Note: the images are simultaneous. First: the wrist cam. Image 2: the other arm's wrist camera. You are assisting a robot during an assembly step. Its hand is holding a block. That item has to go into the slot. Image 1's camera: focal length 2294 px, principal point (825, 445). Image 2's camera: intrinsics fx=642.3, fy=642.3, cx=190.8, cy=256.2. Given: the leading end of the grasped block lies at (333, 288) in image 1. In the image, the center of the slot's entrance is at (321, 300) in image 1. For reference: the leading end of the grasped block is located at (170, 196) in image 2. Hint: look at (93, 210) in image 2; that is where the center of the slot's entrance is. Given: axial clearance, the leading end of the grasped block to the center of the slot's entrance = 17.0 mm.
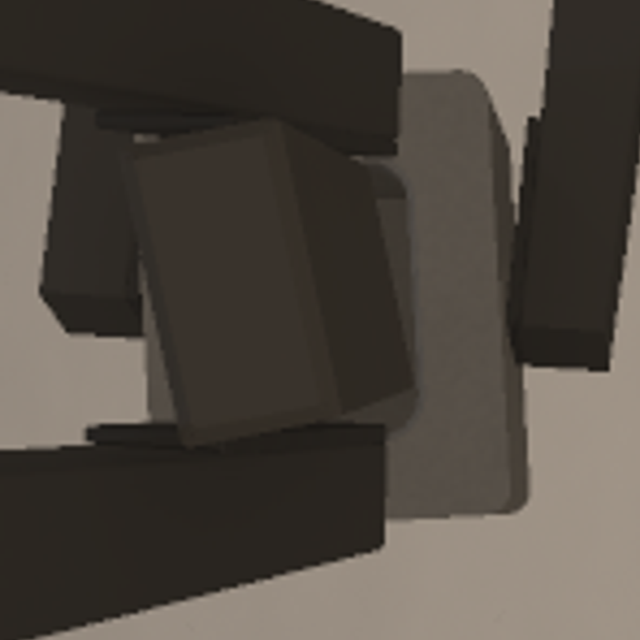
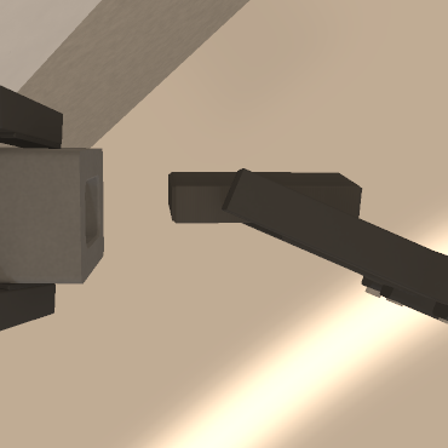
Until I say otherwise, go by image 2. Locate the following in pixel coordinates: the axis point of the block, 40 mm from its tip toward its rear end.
(344, 196)
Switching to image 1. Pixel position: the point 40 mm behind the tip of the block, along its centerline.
(232, 283)
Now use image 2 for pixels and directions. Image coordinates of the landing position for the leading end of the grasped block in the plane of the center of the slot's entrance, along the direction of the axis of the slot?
(93, 195)
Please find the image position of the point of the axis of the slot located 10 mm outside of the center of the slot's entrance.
(138, 210)
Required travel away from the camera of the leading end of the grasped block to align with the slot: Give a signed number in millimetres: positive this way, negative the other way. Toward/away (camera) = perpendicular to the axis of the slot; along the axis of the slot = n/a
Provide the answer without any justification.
-1
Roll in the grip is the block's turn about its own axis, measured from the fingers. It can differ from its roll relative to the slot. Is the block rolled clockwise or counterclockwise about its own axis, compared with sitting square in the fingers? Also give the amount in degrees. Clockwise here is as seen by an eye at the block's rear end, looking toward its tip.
counterclockwise, 14 degrees
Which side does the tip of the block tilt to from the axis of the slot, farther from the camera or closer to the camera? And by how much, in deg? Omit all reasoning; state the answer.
closer, 5 degrees
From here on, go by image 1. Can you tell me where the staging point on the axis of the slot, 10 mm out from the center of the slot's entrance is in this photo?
(301, 287)
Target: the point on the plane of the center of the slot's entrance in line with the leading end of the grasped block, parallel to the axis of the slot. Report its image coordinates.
(365, 309)
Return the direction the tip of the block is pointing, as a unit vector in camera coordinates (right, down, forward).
[-0.08, -0.06, 0.99]
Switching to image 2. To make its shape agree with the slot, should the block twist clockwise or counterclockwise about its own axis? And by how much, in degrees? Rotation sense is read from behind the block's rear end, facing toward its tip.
clockwise, 8 degrees
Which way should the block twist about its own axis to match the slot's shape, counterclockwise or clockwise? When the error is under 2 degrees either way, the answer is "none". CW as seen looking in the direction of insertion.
clockwise
